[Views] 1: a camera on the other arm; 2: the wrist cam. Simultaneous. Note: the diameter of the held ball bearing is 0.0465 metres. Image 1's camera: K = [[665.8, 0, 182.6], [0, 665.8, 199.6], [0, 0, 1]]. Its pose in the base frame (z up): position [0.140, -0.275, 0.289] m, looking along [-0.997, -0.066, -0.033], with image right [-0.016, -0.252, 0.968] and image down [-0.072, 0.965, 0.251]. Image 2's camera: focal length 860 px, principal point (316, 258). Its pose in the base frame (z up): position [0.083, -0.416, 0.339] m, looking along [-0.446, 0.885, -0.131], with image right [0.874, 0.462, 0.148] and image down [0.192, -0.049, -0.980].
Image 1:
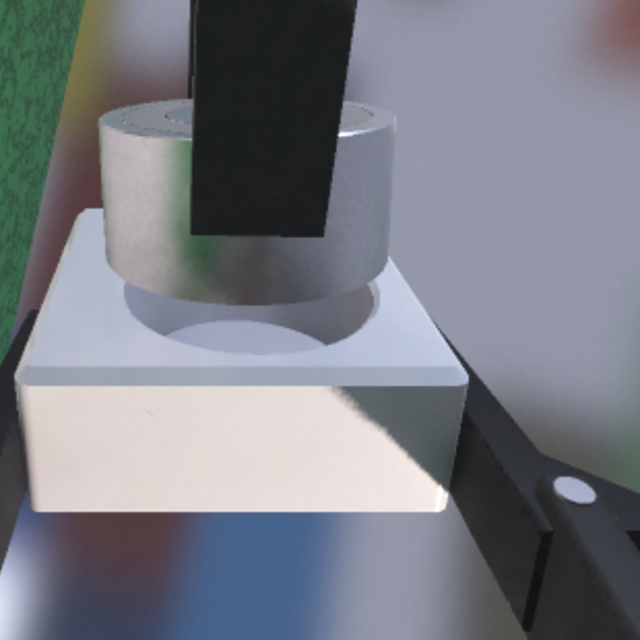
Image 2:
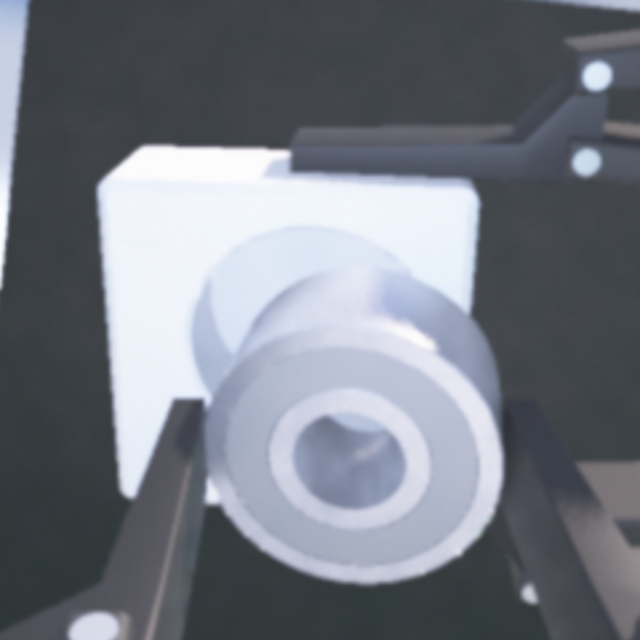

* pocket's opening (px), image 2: (310, 347)
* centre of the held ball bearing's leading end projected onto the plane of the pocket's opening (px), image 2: (366, 358)
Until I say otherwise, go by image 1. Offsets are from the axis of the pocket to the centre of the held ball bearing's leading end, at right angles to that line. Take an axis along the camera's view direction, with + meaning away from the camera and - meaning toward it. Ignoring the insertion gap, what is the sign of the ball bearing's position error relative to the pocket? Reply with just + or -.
-
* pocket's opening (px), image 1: (246, 281)
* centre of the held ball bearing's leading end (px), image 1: (244, 247)
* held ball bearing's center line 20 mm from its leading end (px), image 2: (351, 452)
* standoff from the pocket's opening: 11.9 mm
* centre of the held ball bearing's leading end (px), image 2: (365, 388)
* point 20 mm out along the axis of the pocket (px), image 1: (250, 181)
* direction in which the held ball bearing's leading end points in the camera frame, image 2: [0.16, -0.36, 0.92]
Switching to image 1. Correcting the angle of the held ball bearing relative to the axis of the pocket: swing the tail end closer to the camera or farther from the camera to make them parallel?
closer
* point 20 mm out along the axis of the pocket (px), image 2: (301, 399)
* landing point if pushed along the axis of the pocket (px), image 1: (241, 309)
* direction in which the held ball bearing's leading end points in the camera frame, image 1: [0.02, 0.96, 0.27]
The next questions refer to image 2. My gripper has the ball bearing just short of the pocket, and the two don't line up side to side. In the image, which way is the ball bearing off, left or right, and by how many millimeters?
Right, 10.7 mm
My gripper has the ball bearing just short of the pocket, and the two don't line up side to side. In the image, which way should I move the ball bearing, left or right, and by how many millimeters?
Left, 10.7 mm
